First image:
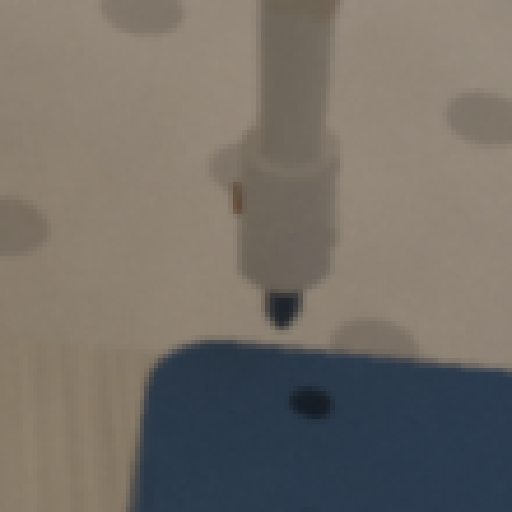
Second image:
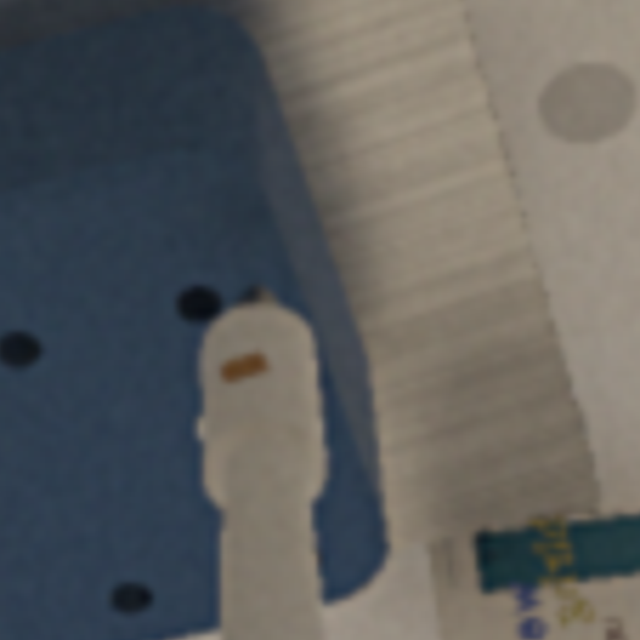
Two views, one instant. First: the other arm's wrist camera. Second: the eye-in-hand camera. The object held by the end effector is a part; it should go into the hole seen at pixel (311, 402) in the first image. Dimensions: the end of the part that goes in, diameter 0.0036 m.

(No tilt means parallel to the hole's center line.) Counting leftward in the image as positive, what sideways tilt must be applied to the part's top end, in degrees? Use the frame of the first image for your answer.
-6°
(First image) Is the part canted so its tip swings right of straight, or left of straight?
Right
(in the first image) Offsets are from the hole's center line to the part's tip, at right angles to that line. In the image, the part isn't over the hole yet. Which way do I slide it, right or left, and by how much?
Right, 4 mm
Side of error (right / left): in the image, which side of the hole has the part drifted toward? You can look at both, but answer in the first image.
Left
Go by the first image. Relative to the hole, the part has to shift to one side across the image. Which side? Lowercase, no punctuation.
right
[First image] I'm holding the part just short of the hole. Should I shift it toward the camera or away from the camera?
I should shift it toward the camera.
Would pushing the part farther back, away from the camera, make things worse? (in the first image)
Yes
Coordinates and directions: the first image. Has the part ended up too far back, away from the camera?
Yes
